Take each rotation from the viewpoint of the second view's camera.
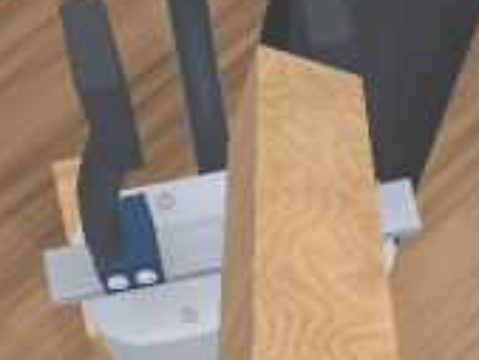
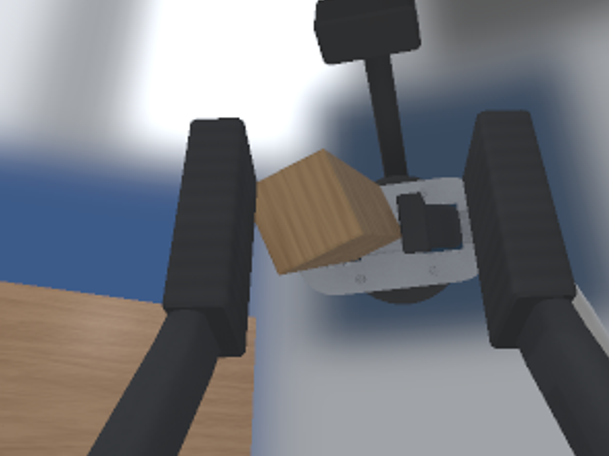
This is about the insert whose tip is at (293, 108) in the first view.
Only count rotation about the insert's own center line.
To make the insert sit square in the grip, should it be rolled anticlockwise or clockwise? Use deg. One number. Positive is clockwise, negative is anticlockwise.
18.7
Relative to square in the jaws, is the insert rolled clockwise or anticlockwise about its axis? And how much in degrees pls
Anticlockwise, 18.7 degrees
